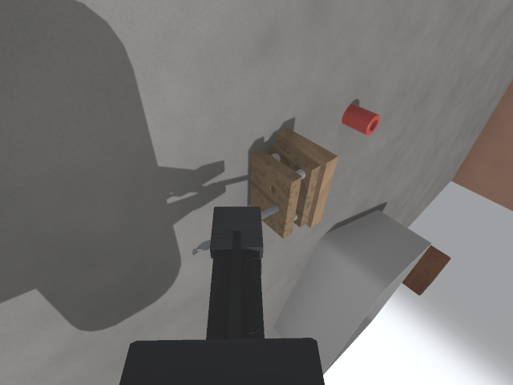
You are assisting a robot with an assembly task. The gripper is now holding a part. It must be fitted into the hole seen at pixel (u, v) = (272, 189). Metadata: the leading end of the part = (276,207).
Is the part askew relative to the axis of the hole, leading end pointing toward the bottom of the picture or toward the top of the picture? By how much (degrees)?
Down, 3.4 degrees

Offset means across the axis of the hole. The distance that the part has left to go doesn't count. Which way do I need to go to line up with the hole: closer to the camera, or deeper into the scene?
Closer to the camera.

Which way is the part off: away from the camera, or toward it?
away

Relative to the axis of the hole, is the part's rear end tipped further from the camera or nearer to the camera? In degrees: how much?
Nearer, 16.1 degrees

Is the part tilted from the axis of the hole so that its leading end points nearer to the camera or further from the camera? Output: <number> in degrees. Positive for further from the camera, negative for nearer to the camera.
+16.1

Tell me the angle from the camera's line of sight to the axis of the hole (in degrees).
56.8 degrees

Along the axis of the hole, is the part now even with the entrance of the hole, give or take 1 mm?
Yes

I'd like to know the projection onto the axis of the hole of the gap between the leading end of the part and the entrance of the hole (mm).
0.6 mm

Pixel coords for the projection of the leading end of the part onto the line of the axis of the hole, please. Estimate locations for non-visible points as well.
(271,190)

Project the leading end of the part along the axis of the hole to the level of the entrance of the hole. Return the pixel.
(277,207)
